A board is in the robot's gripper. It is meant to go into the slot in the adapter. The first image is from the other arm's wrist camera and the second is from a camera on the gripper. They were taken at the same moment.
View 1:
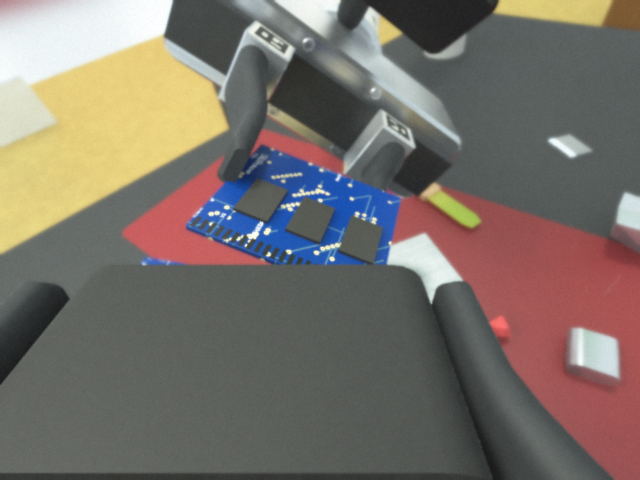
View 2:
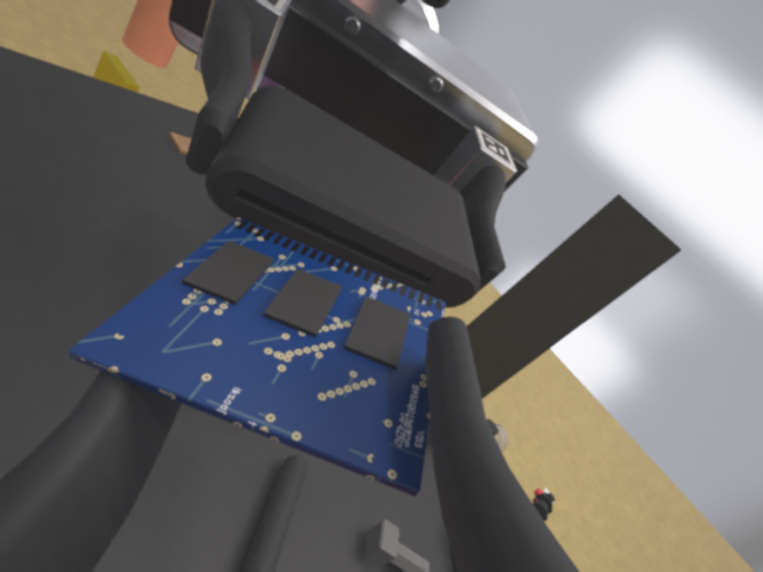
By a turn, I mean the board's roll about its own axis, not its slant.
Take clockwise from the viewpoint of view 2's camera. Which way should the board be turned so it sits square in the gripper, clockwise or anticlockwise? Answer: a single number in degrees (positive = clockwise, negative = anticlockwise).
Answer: -19.0
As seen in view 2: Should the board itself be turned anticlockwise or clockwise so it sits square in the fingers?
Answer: Anticlockwise
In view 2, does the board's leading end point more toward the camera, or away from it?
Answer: Away
